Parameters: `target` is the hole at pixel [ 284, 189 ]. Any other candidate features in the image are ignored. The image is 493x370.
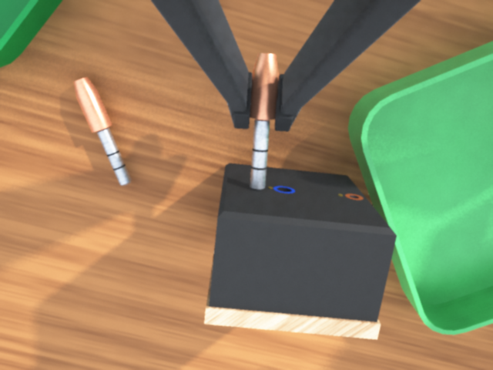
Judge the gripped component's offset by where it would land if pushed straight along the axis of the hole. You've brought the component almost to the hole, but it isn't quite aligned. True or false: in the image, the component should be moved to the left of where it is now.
False

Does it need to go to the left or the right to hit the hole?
right

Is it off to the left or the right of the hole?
left

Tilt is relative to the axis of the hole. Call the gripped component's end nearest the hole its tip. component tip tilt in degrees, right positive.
3

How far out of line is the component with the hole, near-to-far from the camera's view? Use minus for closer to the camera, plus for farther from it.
-5.0 mm
